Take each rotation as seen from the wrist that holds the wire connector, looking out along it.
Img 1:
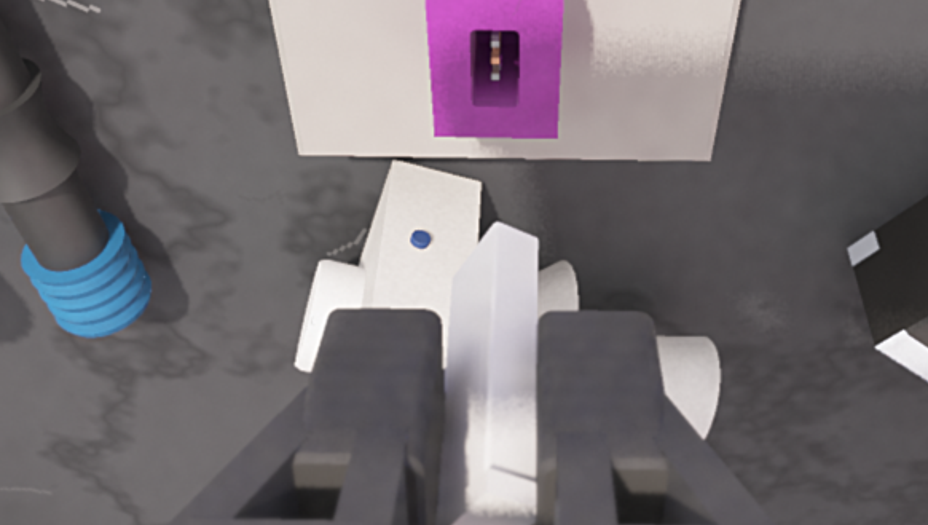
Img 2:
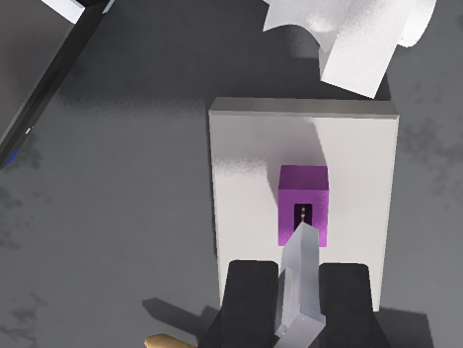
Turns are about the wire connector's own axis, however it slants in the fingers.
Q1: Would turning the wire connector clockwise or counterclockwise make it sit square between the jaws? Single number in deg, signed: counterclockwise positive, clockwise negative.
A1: 29.2
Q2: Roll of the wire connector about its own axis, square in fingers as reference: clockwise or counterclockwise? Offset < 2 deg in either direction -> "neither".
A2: clockwise
